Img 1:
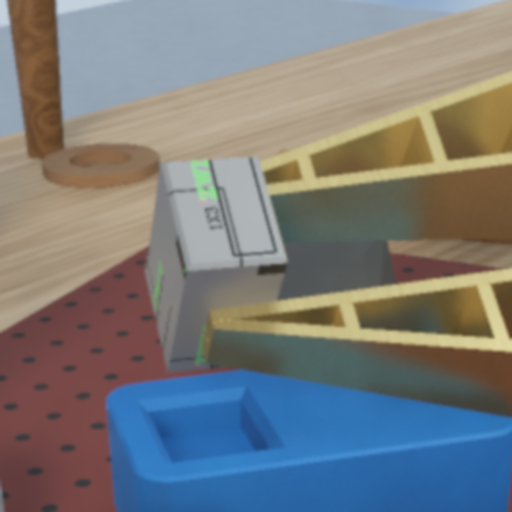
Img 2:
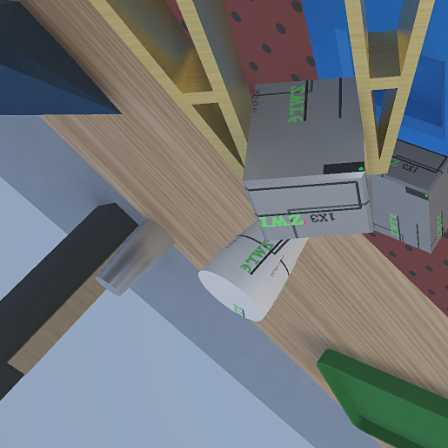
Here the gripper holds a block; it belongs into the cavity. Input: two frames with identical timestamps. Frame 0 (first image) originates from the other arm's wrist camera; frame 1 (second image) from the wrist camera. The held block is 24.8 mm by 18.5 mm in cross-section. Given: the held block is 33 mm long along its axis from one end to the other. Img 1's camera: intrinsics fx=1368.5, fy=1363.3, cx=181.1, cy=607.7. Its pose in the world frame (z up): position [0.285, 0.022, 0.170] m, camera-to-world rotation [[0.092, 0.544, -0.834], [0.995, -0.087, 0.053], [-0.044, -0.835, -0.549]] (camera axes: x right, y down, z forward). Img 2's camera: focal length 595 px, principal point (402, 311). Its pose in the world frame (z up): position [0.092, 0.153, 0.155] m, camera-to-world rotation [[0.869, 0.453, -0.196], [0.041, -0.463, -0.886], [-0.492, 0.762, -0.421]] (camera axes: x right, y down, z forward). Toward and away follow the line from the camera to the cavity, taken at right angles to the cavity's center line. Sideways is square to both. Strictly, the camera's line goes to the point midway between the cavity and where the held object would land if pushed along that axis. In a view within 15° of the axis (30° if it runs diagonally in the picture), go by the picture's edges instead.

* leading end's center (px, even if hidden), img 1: (200, 319)
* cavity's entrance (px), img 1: (208, 423)
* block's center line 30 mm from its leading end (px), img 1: (221, 219)
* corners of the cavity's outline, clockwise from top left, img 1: (147, 403), (240, 391), (273, 444), (173, 458)
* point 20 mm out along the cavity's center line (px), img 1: (204, 329)
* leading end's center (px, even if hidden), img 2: (315, 111)
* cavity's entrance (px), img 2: (391, 86)
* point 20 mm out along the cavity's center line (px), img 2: (350, 136)
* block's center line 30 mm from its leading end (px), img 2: (312, 201)
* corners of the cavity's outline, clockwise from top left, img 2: (342, 37), (437, 66), (438, 132), (353, 103)
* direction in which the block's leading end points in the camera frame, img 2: [-0.05, -0.83, 0.55]
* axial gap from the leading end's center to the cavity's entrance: 17.6 mm
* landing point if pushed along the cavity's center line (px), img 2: (353, 68)
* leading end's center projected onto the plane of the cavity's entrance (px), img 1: (203, 399)

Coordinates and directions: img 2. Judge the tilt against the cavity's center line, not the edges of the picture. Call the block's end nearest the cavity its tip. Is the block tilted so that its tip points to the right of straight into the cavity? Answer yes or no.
no

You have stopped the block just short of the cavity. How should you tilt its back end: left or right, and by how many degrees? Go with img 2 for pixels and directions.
Left, 24°

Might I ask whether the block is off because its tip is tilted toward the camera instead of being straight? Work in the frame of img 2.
No

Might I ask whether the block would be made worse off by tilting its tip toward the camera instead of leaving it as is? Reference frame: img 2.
No
